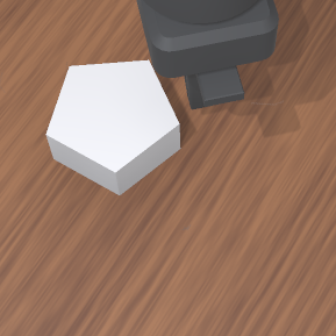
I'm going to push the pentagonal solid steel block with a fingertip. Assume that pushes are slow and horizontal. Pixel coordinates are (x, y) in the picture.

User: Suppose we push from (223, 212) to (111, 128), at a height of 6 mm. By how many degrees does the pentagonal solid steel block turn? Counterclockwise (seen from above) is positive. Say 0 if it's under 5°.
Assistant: 0
